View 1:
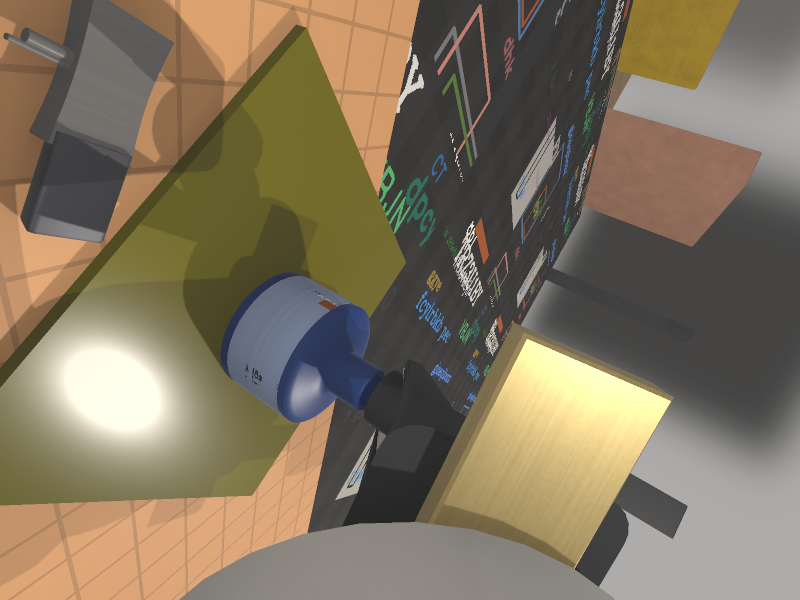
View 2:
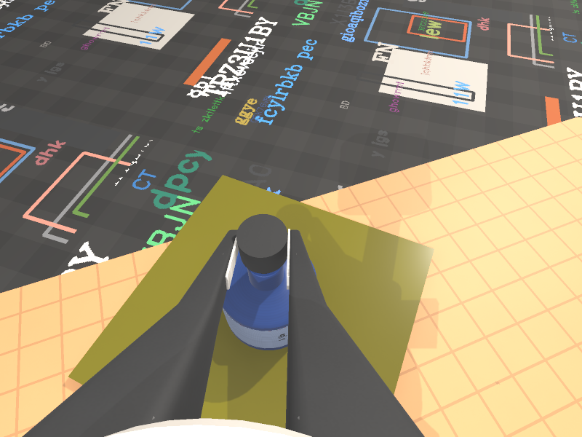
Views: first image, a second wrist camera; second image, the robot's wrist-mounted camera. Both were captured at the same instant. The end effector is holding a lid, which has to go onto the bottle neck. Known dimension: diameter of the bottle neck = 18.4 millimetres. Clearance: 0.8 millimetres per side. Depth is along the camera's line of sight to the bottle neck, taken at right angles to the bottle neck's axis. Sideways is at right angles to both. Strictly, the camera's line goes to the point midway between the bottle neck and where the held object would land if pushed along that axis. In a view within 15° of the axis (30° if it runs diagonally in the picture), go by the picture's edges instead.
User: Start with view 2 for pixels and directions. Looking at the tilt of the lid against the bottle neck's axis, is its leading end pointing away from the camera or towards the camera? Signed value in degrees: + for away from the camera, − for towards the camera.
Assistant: 3
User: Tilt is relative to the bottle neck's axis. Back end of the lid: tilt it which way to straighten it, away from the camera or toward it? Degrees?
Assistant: Away from the camera, 3°
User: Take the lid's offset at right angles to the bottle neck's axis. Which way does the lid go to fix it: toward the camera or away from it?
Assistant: Toward the camera, 2 mm.
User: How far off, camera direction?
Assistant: 2 mm too far from the camera.
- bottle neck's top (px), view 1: (370, 390)
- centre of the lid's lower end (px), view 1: (382, 395)
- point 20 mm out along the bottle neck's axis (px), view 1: (412, 417)
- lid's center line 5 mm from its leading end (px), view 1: (392, 402)
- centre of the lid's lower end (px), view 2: (264, 252)
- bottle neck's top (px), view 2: (264, 260)
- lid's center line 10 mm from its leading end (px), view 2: (262, 241)
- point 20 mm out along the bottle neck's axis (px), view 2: (261, 237)
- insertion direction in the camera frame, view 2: [0.00, 0.59, 0.81]
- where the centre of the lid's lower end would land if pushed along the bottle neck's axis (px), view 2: (264, 257)
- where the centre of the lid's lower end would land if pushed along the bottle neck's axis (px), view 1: (373, 389)
